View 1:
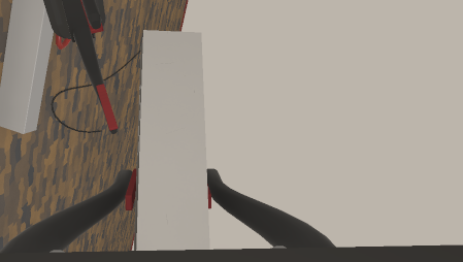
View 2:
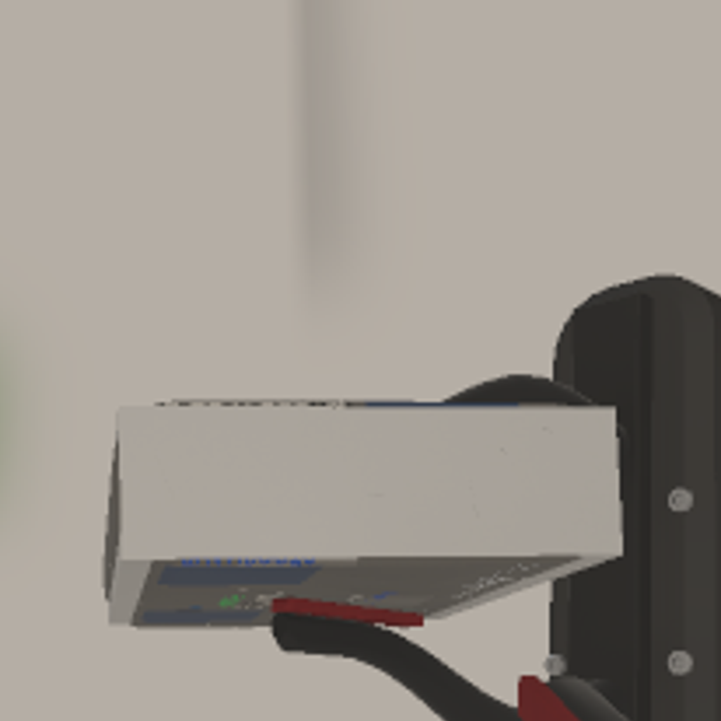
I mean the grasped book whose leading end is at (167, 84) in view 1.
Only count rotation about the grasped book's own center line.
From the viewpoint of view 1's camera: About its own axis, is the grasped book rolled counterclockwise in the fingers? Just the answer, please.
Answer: No
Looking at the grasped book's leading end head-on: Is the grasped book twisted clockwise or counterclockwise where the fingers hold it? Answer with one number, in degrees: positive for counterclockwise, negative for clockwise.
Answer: 3
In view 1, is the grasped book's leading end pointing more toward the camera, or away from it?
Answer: Away
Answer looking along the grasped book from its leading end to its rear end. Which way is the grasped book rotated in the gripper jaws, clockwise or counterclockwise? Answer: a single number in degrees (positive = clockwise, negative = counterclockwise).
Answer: -3
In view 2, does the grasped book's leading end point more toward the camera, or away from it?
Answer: Toward
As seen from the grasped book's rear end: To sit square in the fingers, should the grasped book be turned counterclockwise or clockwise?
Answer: Counterclockwise
